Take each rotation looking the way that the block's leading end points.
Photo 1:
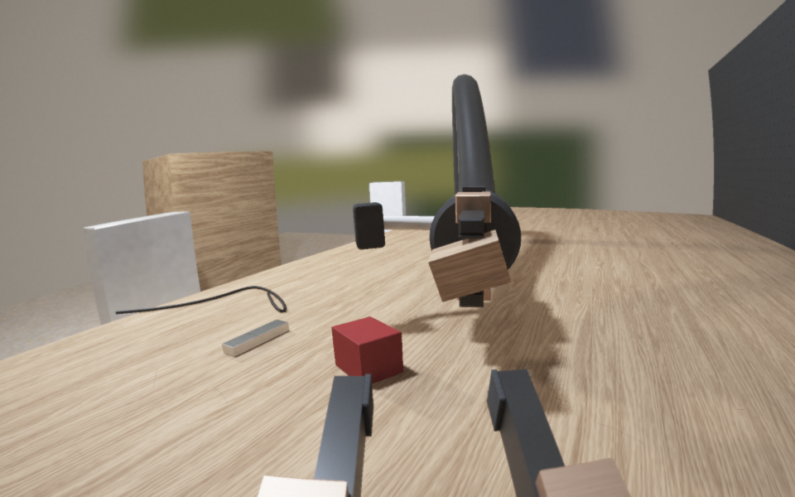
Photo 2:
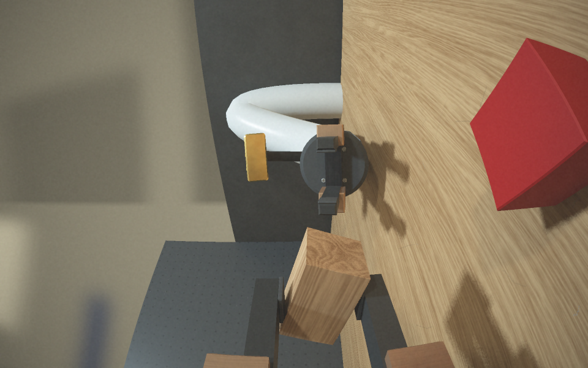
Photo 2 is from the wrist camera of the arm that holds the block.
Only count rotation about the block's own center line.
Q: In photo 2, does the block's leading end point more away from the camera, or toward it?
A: away
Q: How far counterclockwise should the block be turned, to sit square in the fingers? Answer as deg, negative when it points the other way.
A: 17
